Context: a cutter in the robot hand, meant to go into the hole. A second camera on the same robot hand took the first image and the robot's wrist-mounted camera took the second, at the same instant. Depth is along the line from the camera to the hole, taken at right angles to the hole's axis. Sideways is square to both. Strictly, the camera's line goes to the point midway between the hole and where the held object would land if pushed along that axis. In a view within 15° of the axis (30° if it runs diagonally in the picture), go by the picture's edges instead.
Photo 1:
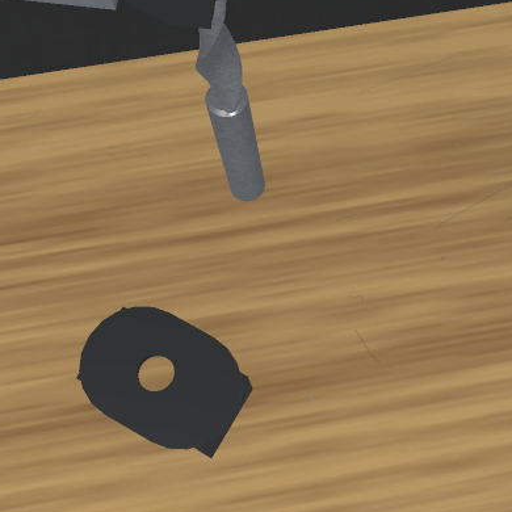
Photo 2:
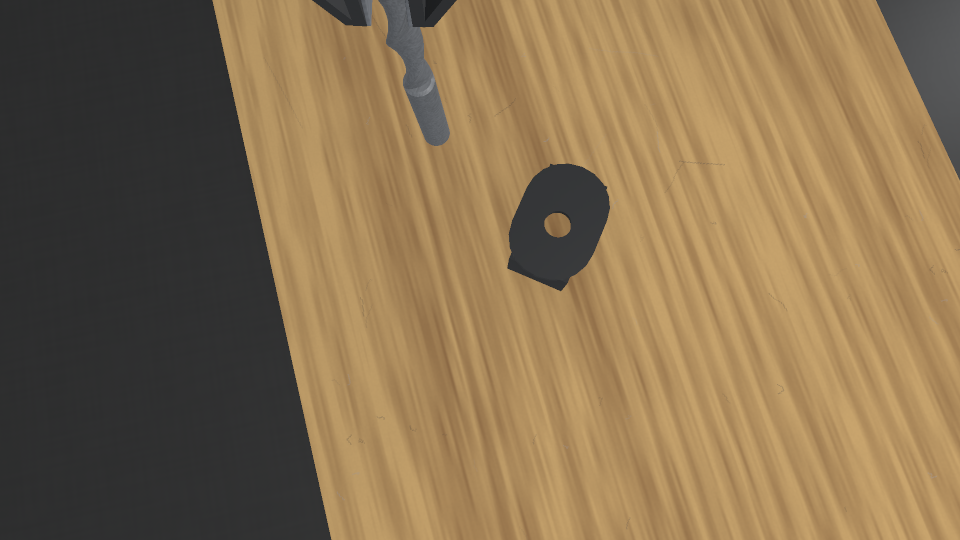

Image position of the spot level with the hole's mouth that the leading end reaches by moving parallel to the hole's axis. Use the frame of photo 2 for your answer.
[443, 167]
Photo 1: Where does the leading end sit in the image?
[247, 187]
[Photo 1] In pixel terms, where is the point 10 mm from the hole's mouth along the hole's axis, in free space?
[145, 362]
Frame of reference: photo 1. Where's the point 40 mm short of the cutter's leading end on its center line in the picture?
[216, 55]
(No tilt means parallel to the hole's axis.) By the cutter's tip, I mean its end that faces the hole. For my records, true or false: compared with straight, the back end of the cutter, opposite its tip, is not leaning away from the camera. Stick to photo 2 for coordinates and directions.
True
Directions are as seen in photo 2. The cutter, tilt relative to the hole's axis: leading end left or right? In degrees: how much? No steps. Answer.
Right, 2.7°
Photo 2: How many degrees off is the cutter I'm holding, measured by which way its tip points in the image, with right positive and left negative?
2.7°
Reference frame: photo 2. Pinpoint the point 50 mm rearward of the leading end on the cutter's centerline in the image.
[399, 26]
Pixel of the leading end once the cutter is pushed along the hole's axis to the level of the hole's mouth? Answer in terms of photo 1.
[256, 232]
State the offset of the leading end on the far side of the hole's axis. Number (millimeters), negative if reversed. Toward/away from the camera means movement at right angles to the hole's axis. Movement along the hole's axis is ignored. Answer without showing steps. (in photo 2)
14.6
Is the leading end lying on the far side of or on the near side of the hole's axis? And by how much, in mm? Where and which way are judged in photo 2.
Far side, 14.6 mm
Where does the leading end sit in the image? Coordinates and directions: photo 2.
[437, 134]
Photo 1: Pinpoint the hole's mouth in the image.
[155, 372]
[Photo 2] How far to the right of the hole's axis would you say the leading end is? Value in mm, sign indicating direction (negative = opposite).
-34.9
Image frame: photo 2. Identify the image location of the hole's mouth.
[557, 224]
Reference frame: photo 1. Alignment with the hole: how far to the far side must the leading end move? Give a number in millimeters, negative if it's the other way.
-19.9
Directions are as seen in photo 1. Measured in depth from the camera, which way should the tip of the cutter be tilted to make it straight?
Away from the camera
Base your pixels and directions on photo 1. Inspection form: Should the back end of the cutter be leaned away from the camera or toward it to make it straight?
The back end should be leaned 3.8° toward the camera.
